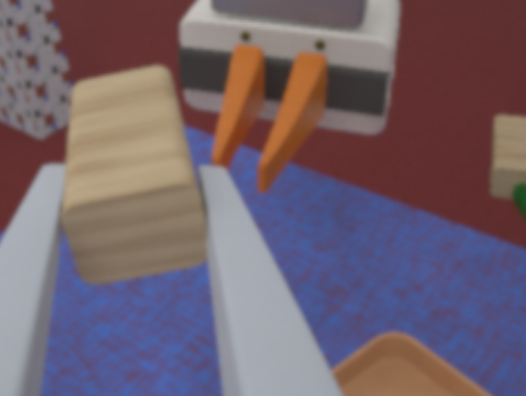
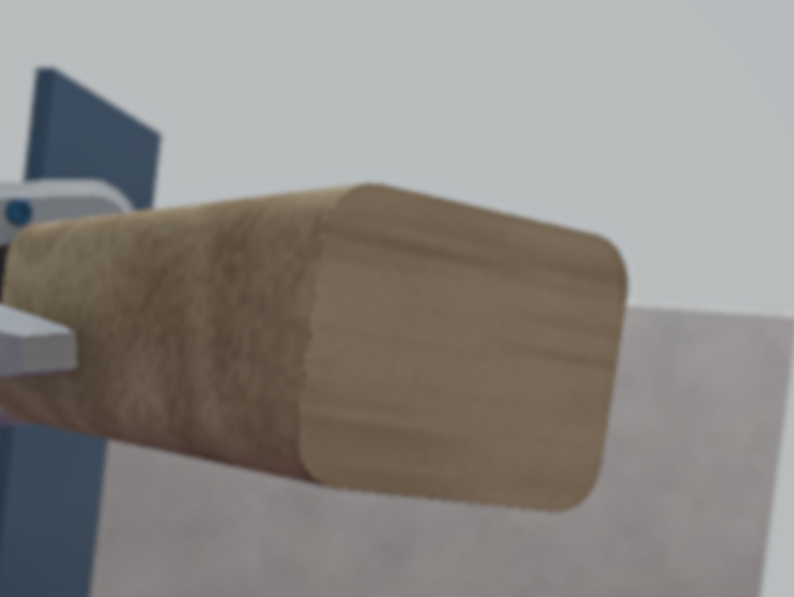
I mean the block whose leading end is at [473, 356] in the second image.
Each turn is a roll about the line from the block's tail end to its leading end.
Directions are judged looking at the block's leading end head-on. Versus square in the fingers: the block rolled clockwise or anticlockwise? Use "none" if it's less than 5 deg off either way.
Clockwise
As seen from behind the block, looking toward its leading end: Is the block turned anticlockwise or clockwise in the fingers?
Anticlockwise
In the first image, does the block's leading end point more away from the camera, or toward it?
Away
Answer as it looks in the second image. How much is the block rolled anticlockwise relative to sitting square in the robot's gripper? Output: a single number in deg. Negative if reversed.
-12
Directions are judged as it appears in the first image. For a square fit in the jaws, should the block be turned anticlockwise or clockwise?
Clockwise
